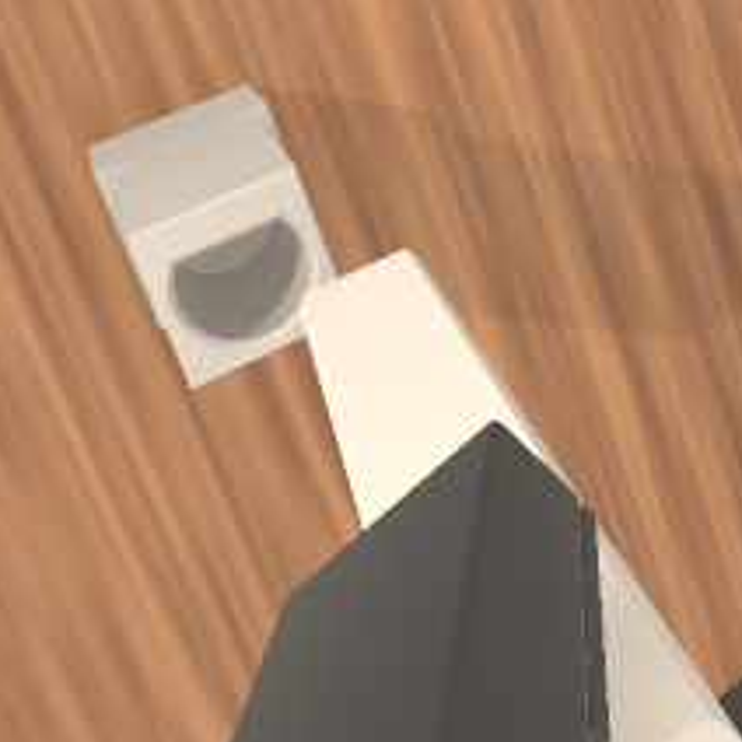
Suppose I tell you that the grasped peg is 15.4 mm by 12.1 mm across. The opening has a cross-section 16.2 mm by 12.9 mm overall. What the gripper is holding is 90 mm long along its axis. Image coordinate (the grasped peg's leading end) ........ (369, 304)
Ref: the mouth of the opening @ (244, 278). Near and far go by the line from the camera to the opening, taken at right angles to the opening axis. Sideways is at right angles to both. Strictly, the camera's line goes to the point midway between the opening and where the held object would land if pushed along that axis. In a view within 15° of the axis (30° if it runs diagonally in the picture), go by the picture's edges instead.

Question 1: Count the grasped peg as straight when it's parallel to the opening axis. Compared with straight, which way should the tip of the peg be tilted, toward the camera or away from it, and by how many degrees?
Toward the camera, 4.2°
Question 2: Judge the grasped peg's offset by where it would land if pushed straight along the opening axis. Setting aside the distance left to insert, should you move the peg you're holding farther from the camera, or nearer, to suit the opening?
Nearer
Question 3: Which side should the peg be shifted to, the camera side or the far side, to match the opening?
The camera side, 7.1 mm.
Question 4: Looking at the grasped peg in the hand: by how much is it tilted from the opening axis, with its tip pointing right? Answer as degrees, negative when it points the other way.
4.0
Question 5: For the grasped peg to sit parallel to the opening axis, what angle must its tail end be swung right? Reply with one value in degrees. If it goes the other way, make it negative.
4.0
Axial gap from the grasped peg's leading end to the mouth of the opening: 10.8 mm
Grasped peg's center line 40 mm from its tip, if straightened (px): (478, 451)
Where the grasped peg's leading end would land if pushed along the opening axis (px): (348, 276)
